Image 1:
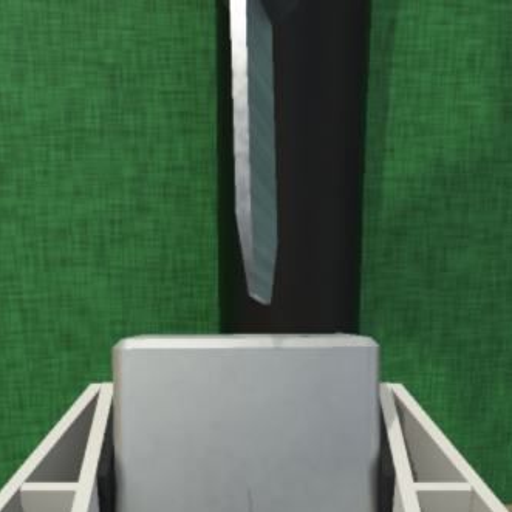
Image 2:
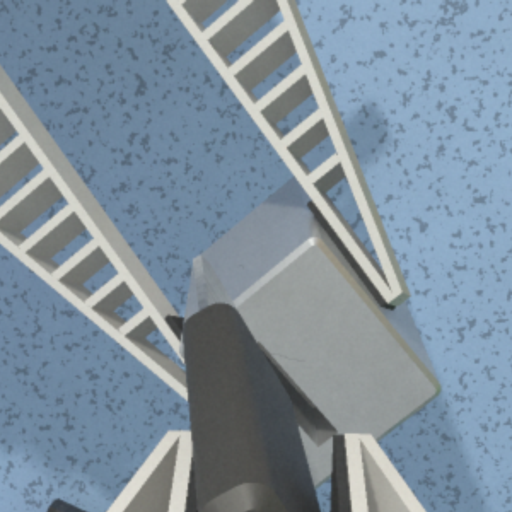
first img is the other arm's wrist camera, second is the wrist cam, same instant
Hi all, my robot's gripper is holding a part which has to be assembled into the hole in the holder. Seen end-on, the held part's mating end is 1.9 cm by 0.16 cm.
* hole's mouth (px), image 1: (287, 335)
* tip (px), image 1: (260, 299)
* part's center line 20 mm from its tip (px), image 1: (255, 123)
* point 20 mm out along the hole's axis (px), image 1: (287, 183)
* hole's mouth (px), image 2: (289, 395)
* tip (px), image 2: (223, 290)
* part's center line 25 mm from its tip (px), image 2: (233, 342)
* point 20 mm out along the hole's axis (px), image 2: (292, 435)
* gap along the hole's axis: 4.5 mm
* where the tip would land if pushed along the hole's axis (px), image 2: (223, 283)
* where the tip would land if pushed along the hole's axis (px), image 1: (260, 338)
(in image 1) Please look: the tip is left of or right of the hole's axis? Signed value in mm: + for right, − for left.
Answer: -3.4
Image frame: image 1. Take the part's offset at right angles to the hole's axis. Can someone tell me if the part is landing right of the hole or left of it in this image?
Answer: It's landing left of it.
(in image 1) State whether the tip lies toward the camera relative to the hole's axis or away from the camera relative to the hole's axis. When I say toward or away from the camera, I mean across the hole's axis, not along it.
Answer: toward
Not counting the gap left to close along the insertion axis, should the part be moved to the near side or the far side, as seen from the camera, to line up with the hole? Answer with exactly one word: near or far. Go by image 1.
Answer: far
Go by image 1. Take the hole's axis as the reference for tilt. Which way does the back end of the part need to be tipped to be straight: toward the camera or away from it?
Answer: The back end needs to be tipped toward the camera.
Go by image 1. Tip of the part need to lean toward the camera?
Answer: No
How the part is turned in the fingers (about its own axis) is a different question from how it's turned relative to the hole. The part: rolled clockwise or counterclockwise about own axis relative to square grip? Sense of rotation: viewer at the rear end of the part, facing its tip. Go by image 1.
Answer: counterclockwise
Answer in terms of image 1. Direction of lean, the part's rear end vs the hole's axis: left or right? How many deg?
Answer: 1° left
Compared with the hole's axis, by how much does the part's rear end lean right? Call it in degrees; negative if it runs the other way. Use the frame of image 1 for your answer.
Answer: -1
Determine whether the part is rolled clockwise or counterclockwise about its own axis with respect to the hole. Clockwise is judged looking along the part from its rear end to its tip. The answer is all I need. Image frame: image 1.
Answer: clockwise
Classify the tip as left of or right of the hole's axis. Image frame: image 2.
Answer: left
